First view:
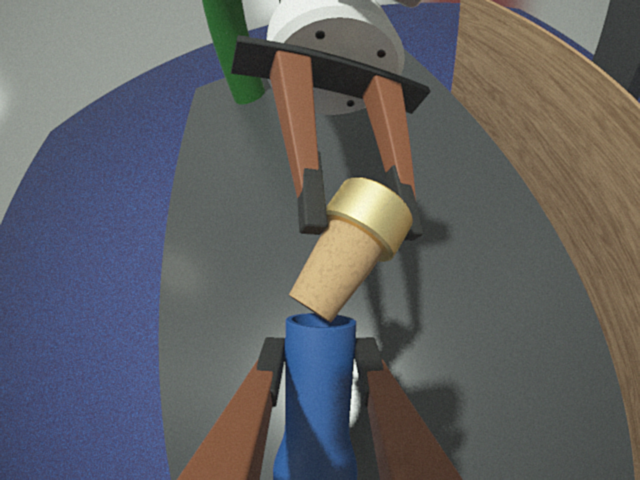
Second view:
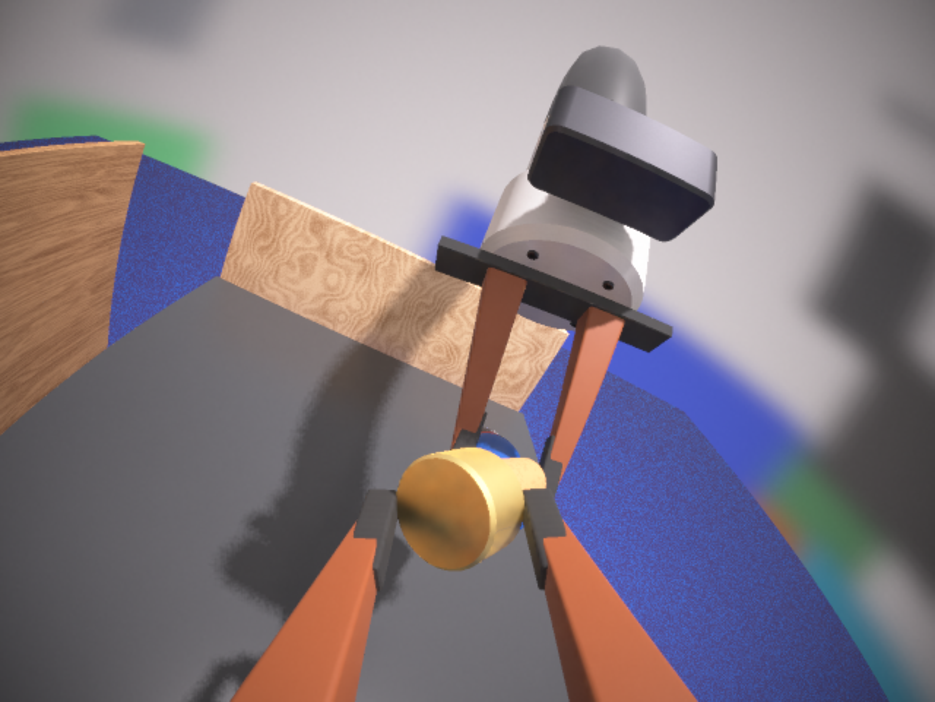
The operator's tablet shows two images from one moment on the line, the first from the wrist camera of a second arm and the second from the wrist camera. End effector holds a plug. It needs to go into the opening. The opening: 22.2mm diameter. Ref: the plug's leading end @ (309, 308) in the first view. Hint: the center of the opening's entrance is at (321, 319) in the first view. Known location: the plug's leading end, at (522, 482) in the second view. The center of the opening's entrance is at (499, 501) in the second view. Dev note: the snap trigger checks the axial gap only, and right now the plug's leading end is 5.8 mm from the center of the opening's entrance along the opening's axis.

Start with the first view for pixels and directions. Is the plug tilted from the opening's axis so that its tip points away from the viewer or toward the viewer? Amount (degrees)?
Toward, 14°

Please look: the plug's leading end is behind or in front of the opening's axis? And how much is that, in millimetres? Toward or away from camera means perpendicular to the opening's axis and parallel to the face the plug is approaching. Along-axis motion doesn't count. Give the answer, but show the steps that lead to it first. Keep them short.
The first view: tip at (309, 308), opening at (321, 319)
The second view: tip at (522, 482), opening at (499, 501)
Let g be the gap along the axis, d the offset away from the first view's camera, and s the offset to the right in the first view
s ≈ -4.2 mm
In the first view it looks 3.6 mm out along the axis: 0.98 g + 0.22 d = 3.6
In the second view it looks 9.5 mm across the axis (right is positive): -0.67 d - 0.74 s = 9.5
Solving: g = 5.8 mm, d = -9.5 mm
Answer: In front, 9.5 mm

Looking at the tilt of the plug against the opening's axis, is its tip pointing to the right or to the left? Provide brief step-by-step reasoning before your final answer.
Tip at (309, 308)
30 mm back along its center line: (355, 238)
If it were straight, that would be at (312, 220)
The difference has a component of 44.7 px to the right
At about 2.87 px/mm, that's 44.7 / 2.87 = 15.6 mm
Its back end leans asin(15.6 / 30) = 31° that way, so its tip points to the left
Answer: Left

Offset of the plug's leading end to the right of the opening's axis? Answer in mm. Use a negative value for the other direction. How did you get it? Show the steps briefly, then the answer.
Tip at (309, 308), opening at (321, 319)
Gap along the axis ≈ 5.8 mm
Pushed straight in, it lands at (309, 325)
Its miss has a component of 11.7 px to the left
Scale that way ≈ 2.81 px/mm
Offset = 11.7 / 2.81 = 4.2 mm
Answer: -4.2
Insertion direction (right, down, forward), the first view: [-0.03, 1.00, -0.05]
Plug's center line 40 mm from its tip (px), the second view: (454, 509)
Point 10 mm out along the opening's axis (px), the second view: (502, 507)
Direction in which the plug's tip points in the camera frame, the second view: [0.54, 0.09, 0.84]
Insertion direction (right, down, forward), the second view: [-0.02, 0.13, 0.99]
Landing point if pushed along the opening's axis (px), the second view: (520, 479)

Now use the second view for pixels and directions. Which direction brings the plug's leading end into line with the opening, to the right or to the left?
Left

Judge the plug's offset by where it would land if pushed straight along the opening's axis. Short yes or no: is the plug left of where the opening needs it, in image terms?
No
